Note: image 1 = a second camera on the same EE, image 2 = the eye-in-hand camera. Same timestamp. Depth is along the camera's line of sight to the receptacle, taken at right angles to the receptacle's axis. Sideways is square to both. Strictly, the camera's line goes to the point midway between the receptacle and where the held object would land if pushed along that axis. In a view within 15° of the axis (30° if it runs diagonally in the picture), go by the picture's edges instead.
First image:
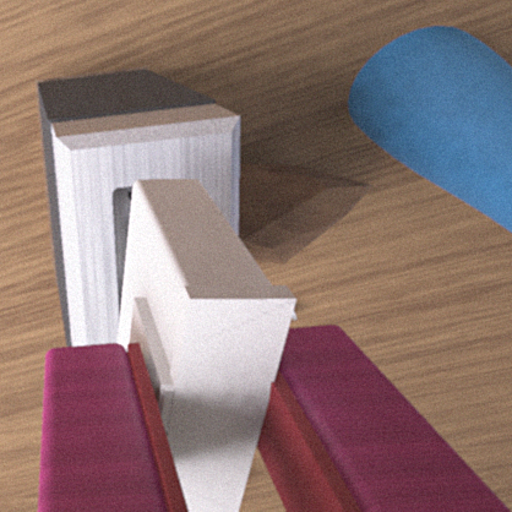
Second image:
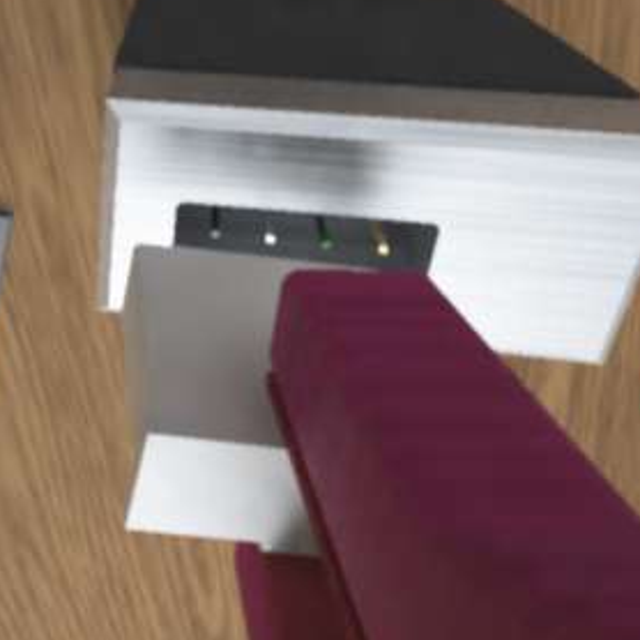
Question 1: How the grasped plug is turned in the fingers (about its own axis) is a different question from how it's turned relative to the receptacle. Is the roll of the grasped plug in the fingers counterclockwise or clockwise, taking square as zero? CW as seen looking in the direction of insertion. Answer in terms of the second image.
Clockwise
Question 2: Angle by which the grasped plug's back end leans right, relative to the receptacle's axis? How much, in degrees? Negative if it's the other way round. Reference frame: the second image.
8
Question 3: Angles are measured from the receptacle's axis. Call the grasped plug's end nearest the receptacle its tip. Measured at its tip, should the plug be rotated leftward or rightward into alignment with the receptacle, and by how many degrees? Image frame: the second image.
Rightward, 8°
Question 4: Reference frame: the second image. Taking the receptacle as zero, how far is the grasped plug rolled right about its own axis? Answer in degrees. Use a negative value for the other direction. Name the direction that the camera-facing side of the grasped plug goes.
6
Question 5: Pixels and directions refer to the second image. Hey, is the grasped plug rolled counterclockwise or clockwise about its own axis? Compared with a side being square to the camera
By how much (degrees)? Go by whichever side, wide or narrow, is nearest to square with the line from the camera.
Clockwise, 30 degrees
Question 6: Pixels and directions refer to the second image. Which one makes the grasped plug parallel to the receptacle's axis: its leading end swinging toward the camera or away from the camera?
Away
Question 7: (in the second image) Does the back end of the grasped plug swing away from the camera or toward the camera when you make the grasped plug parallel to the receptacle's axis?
Toward
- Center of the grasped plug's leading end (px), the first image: [155, 267]
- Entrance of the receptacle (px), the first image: [145, 268]
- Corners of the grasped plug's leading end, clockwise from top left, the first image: [133, 178], [200, 177], [174, 343], [117, 343]
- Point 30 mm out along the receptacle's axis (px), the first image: [203, 386]
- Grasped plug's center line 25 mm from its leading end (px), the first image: [210, 403]
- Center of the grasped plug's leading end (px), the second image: [260, 292]
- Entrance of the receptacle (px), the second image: [299, 248]
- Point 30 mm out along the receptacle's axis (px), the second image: [337, 439]
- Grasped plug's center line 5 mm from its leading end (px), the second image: [271, 321]
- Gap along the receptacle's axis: 0.93 cm
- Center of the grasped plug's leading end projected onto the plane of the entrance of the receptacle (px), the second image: [255, 247]
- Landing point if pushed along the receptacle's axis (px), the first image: [141, 241]
